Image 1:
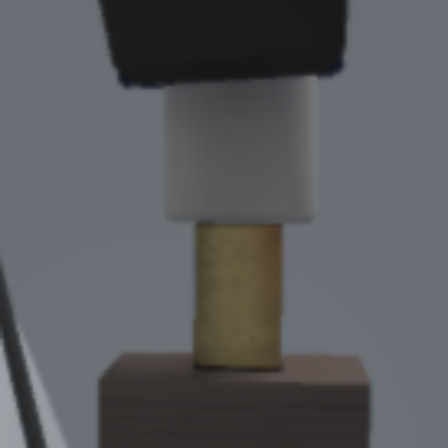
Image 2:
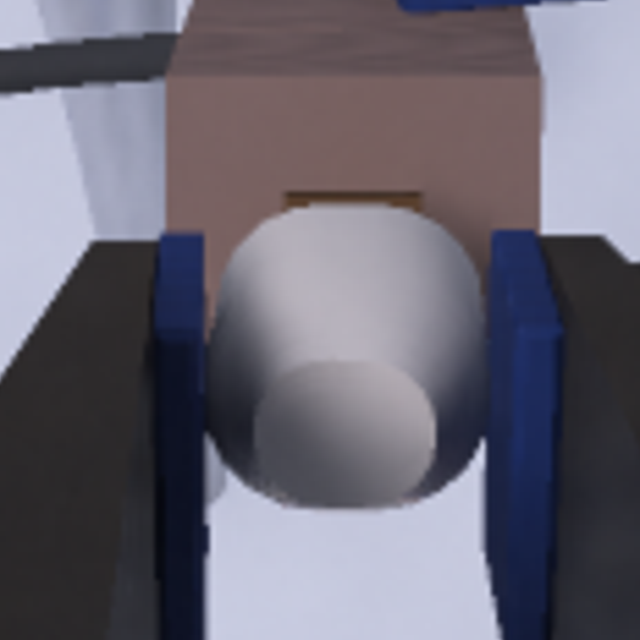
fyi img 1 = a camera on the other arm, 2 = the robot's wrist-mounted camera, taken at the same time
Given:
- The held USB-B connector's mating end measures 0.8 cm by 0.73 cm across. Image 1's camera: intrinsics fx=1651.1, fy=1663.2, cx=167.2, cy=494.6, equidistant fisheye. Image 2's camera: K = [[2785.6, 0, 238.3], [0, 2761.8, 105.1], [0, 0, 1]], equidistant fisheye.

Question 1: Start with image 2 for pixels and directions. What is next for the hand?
It's lined up and straight, so slide it straight in.
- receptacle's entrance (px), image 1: [238, 366]
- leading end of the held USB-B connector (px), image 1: [238, 364]
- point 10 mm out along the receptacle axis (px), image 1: [239, 247]
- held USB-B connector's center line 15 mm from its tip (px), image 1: [240, 185]
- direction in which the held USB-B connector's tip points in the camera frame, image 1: [-0.01, 0.98, 0.18]
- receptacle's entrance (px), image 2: [353, 251]
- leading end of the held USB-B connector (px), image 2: [352, 252]
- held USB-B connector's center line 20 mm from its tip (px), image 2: [348, 356]
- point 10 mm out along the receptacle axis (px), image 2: [350, 300]
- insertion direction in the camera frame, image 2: [0.05, -0.23, 0.97]
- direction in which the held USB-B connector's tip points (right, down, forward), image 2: [0.05, -0.22, 0.97]
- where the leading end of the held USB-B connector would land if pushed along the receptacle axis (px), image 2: [353, 251]
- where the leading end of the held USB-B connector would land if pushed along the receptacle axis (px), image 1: [238, 366]
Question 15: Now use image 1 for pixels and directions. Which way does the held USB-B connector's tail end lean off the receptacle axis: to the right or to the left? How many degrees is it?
0 degrees
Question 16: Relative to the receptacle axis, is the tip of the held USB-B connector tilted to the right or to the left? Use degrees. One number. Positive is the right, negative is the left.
0
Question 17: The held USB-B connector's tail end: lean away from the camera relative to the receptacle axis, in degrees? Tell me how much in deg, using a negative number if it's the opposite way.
0
